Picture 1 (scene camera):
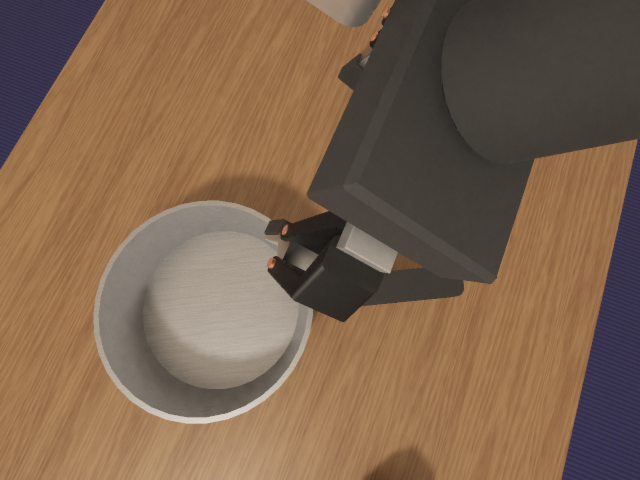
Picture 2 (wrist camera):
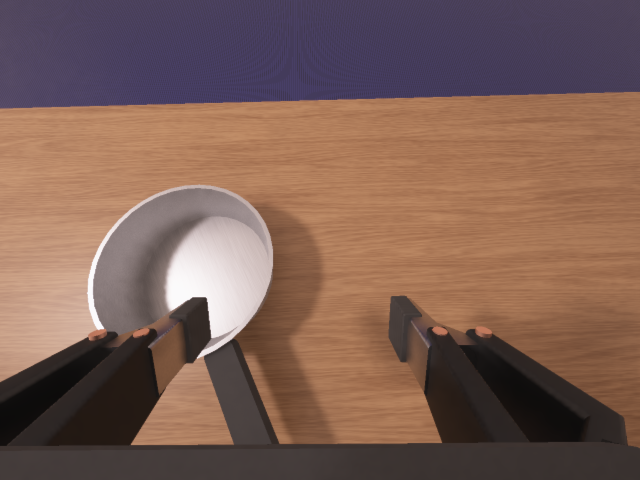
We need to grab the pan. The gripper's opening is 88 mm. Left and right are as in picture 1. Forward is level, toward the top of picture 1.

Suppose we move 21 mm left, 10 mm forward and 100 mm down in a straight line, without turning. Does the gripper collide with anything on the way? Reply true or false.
true
